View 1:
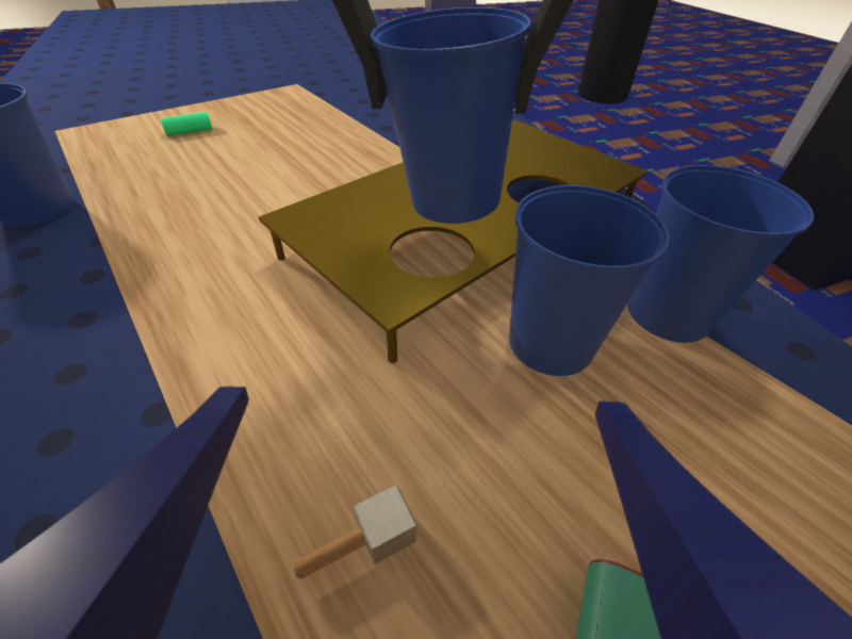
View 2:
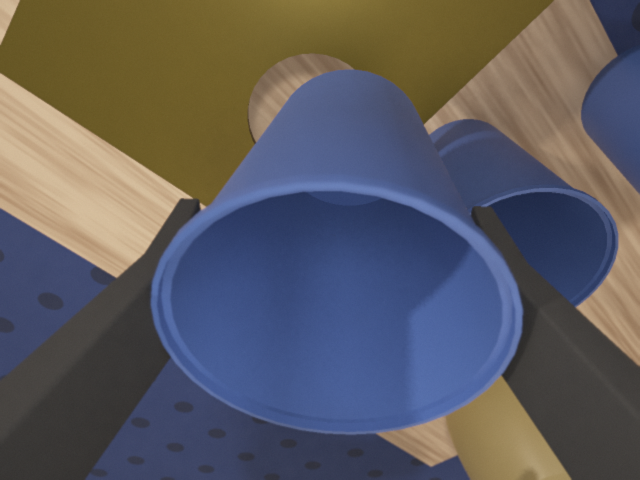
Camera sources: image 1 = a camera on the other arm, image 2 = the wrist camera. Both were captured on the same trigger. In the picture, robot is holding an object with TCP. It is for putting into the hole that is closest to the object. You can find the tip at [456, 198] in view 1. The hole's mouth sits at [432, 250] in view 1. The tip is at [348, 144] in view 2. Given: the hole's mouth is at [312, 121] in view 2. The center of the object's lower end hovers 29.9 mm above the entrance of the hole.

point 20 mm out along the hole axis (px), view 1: [433, 218]
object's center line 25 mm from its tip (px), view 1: [454, 151]
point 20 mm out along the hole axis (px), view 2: [312, 144]
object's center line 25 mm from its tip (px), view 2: [344, 187]
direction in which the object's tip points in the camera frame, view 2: [0.07, -0.62, 0.78]
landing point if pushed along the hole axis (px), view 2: [342, 109]
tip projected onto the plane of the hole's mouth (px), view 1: [452, 247]
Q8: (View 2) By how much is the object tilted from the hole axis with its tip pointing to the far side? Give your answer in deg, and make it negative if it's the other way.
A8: -1
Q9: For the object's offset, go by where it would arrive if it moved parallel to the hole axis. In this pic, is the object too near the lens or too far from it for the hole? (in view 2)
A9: Too near
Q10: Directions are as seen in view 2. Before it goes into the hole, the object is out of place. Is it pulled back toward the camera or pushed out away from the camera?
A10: Pulled back
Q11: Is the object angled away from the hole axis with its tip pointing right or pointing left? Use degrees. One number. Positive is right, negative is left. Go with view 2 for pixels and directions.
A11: +6
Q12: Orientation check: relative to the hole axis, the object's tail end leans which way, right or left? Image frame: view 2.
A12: left
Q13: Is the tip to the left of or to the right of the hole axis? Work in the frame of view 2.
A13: right
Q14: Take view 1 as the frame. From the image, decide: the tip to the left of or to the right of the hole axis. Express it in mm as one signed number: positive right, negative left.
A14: +11.1
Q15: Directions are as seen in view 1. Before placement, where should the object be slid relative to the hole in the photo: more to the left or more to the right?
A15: It should be slid more to the left.
